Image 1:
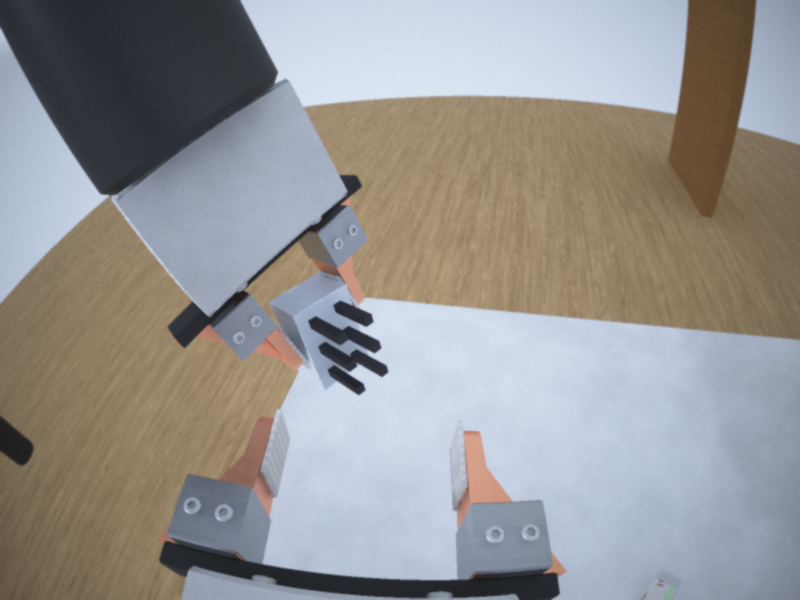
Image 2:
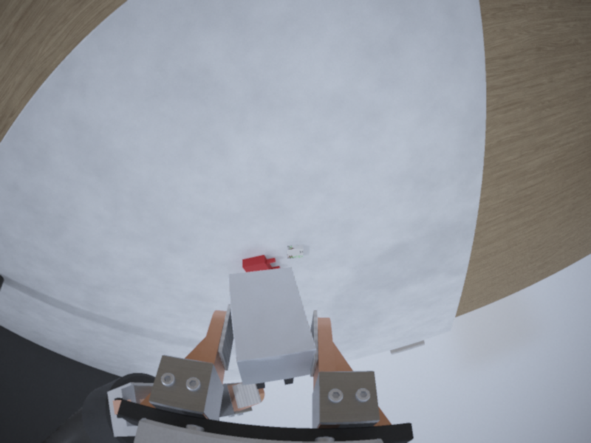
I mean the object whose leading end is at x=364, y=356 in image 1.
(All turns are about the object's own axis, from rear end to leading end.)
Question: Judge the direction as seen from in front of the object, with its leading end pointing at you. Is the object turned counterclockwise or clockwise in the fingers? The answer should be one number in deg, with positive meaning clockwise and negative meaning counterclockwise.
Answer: 14
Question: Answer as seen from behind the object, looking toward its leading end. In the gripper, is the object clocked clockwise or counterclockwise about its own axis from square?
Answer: Counterclockwise
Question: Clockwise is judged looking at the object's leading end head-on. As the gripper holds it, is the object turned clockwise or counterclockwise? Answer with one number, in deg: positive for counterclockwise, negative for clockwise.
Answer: -14
